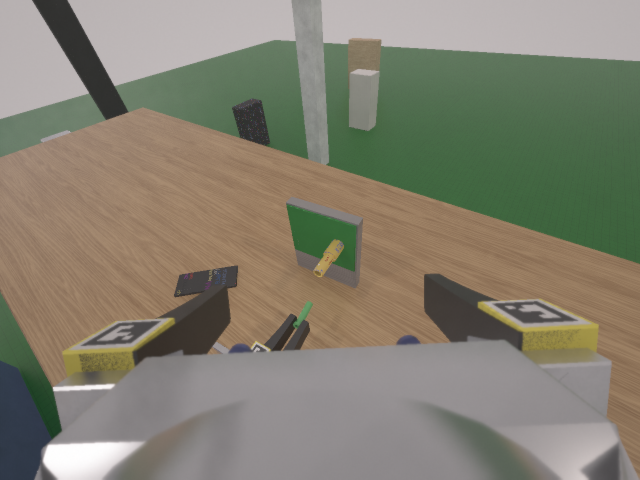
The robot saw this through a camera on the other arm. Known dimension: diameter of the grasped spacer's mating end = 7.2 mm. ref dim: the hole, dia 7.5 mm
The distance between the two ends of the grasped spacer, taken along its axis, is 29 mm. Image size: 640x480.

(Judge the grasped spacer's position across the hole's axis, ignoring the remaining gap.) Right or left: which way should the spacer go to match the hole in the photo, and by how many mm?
Left, 10 mm
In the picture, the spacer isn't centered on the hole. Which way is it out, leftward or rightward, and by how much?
Rightward, 10 mm
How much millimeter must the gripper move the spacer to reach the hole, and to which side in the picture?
10 mm to the left
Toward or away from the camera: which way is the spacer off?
Away from the camera
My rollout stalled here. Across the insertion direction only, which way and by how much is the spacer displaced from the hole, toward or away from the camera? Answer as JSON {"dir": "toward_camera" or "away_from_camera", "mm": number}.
{"dir": "away_from_camera", "mm": 25}
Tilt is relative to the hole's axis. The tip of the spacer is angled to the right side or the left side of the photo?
It is angled to the left side.
